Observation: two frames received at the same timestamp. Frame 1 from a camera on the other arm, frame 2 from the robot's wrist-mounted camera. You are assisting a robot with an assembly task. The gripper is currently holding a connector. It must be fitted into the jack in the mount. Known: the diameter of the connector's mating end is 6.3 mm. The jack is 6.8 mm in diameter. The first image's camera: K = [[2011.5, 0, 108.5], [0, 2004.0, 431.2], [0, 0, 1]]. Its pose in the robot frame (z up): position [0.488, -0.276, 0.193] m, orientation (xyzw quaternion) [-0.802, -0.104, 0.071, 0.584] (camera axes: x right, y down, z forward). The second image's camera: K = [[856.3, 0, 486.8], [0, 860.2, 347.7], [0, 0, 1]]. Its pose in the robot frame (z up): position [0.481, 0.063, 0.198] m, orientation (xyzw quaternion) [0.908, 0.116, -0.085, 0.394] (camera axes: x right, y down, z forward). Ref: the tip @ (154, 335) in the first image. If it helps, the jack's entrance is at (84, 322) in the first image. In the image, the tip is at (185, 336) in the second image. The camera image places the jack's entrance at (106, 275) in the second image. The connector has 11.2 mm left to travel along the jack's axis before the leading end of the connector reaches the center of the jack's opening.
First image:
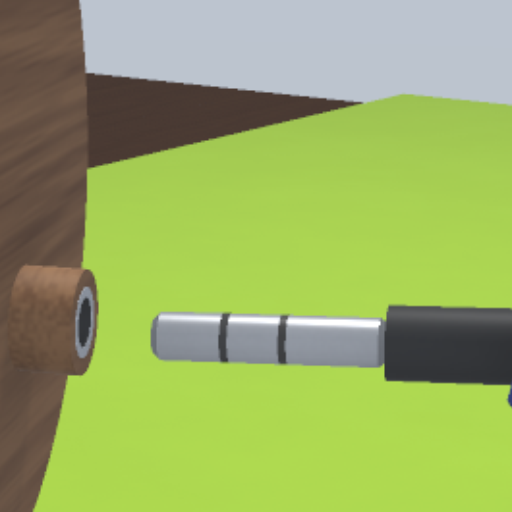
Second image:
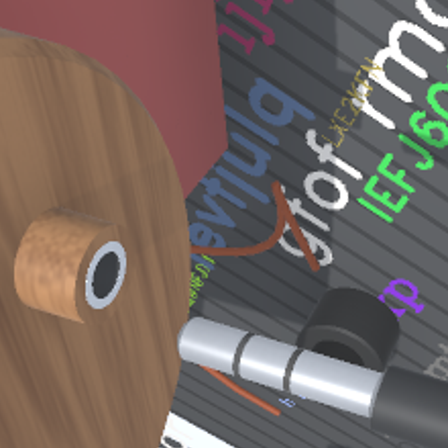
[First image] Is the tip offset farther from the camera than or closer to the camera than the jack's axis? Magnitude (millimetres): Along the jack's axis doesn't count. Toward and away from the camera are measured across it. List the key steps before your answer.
The first image: tip at (154, 335), jack at (84, 322)
The second image: tip at (185, 336), jack at (106, 275)
Let g be the gap along the axis, d the offset away from the first image's camera, and s the offset downward in the first image
s ≈ 1.0 mm
In the first image it looks 9.1 mm out along the axis: 0.97 g + 0.25 d = 9.1
In the second image it looks 5.2 mm across the axis (down is positive): -0.82 d - 0.57 s = 5.2
Solving: g = 11.2 mm, d = -7.0 mm
Answer: 7.0 mm closer
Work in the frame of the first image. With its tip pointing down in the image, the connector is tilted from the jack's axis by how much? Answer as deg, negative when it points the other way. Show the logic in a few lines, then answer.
Tip at (154, 335)
30 mm back along its center line: (387, 343)
If it were straight, that would be at (386, 352)
The difference has a component of 9.9 px up in the image
At about 7.94 px/mm, that's 9.9 / 7.94 = 1.2 mm
Its tail end leans asin(1.2 / 30) = 2° that way, so its tip points down in the image
Answer: 2
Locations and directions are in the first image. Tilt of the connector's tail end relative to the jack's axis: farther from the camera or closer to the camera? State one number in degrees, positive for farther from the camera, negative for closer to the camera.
1
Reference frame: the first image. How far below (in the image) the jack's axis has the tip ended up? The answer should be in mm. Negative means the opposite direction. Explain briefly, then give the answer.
Tip at (154, 335), jack at (84, 322)
Gap along the axis ≈ 11.2 mm
Pushed straight in, it lands at (70, 329)
Its miss has a component of 7.8 px down in the image
Scale that way ≈ 7.56 px/mm
Offset = 7.8 / 7.56 = 1.0 mm
Answer: 1.0
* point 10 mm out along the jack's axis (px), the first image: (157, 327)
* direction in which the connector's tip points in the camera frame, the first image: [-0.97, -0.04, 0.22]
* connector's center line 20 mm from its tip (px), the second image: (316, 377)
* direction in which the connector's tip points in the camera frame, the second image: [-0.95, -0.28, 0.11]
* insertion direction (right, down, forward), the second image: [-0.96, -0.28, 0.06]
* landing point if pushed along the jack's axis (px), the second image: (111, 314)
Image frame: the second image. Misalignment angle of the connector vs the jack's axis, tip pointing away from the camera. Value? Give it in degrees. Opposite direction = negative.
3
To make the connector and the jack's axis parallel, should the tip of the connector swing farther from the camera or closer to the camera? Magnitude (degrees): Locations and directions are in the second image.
3 degrees closer
